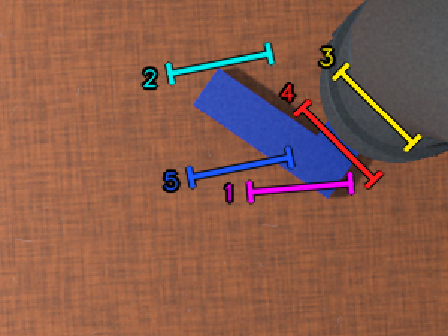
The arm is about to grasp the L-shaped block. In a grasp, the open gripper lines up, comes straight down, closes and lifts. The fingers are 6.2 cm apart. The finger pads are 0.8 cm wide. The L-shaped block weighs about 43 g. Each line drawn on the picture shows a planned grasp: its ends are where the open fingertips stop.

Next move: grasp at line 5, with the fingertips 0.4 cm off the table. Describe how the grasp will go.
A finger hits the L-shaped block on the way in.
